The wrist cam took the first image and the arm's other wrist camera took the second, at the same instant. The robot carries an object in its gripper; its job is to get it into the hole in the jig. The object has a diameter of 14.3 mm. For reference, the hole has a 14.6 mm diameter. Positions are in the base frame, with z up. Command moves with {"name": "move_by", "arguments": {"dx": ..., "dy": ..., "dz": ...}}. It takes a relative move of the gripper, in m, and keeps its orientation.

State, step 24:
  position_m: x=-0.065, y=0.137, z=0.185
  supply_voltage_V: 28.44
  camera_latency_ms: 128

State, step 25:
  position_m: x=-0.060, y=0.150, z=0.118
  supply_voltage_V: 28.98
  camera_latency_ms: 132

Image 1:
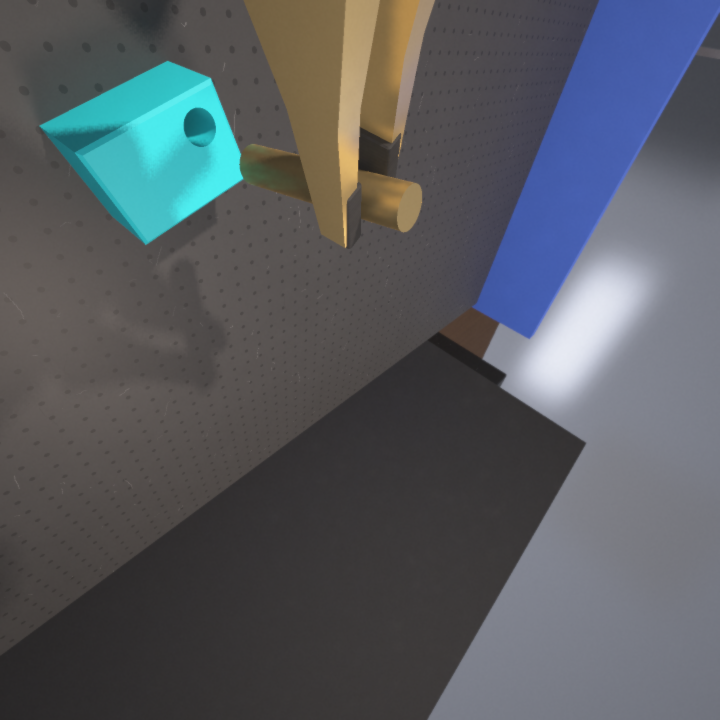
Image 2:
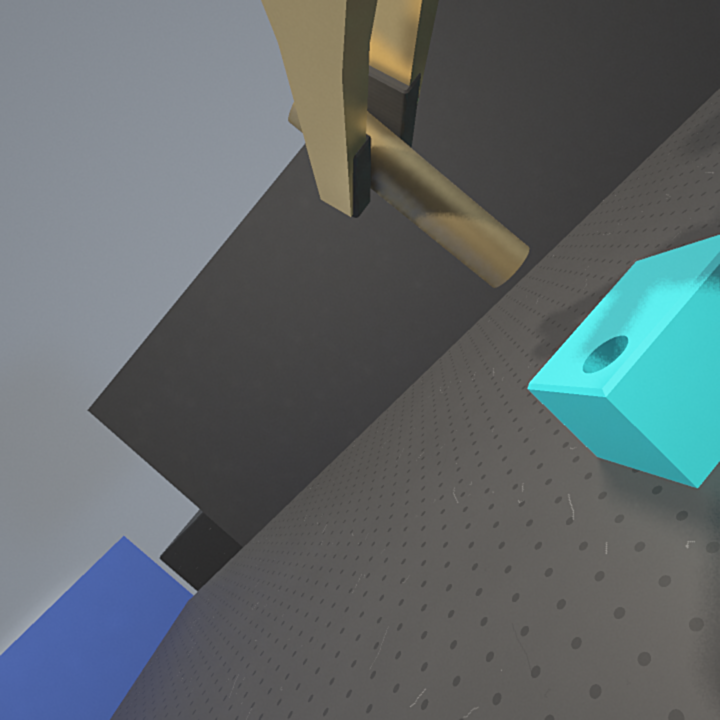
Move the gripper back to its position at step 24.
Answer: {"name": "move_by", "arguments": {"dx": -0.005, "dy": -0.013, "dz": 0.067}}
